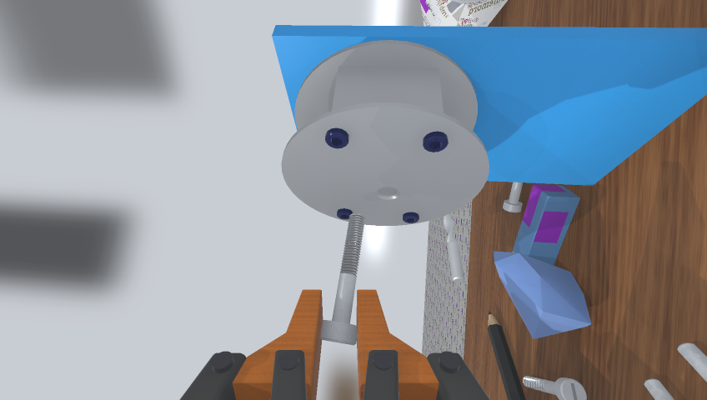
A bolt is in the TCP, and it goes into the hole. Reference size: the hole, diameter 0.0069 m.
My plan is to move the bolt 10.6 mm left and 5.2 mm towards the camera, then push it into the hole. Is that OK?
No. That move goes the wrong way. Swing the bolt's rear end 4° right and 3° towards the camera, pivoting on its tip. Shift the bolt 10.6 mm right and 5.2 mm towards the camera. Then slide it straight in.
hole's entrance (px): (387, 193)
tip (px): (357, 216)
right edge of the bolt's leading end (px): (365, 217)
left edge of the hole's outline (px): (378, 193)
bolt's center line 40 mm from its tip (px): (339, 332)
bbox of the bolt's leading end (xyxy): [349, 213, 365, 219]
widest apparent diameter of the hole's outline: 19 px
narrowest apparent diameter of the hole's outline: 10 px
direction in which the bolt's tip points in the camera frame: [0.16, -0.88, 0.44]
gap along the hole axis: 7.4 mm
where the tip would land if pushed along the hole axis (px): (358, 199)
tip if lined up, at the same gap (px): (387, 211)
